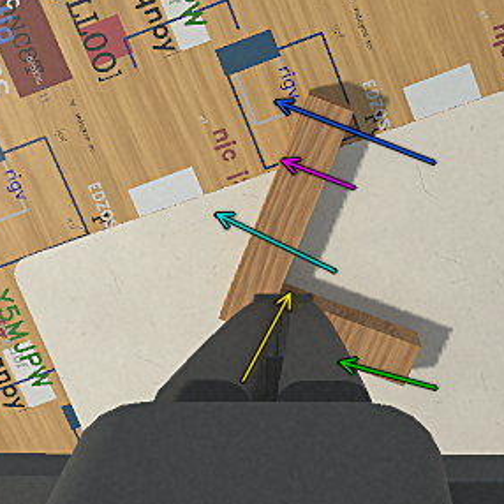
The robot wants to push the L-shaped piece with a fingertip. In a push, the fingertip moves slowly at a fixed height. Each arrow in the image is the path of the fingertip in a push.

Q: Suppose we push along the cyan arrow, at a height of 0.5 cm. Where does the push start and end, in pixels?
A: From [334, 271] to [217, 214]

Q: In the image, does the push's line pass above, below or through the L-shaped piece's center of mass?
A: Through it

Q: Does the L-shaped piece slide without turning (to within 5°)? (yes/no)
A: yes
